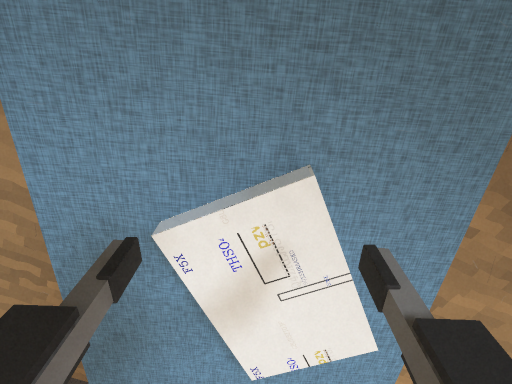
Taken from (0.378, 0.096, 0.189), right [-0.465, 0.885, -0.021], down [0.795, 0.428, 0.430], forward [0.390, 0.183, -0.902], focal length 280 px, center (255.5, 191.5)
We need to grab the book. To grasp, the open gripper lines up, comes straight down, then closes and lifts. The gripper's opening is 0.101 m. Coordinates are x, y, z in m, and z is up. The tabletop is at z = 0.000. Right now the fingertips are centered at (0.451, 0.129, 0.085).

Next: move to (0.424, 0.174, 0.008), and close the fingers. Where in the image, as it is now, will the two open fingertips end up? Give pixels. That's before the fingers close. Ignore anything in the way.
(257, 179) and (401, 183)

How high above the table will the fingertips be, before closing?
0.008 m

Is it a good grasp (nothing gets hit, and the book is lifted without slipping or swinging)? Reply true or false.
false
